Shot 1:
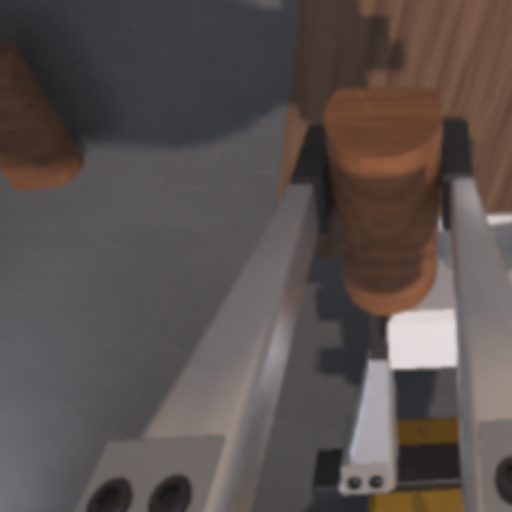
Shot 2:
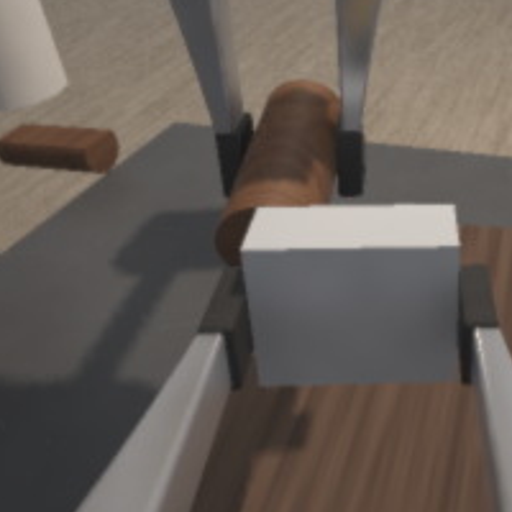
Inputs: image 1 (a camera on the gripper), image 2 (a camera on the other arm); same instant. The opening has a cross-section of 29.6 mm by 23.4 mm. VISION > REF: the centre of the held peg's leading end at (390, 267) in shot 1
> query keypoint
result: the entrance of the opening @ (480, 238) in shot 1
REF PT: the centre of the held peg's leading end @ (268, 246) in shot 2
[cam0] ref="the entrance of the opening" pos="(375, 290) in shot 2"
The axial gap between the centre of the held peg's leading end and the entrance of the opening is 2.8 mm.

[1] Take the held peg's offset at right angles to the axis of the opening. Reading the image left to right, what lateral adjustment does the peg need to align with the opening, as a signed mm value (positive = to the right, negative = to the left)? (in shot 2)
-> +31.1 mm
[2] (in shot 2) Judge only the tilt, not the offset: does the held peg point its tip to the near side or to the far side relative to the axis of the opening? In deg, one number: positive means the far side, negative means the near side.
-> 11
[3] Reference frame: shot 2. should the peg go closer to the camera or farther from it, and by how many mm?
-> farther from the camera, 6.3 mm
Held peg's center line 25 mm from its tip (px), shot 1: (388, 217)
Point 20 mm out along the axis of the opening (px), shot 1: (481, 190)
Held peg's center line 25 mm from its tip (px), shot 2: (284, 188)
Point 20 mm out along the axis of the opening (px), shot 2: (378, 249)
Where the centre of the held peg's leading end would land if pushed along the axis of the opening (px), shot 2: (266, 252)
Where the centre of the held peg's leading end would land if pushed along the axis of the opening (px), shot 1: (391, 274)
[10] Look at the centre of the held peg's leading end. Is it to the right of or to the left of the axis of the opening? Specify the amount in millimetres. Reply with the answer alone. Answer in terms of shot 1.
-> 28.9 mm left
